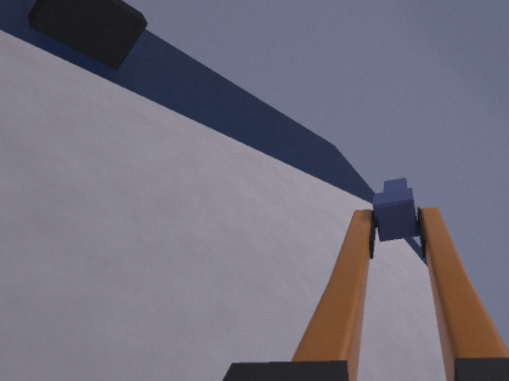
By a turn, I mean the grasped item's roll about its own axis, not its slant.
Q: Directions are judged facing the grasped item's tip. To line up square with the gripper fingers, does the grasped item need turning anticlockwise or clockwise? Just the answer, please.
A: anticlockwise
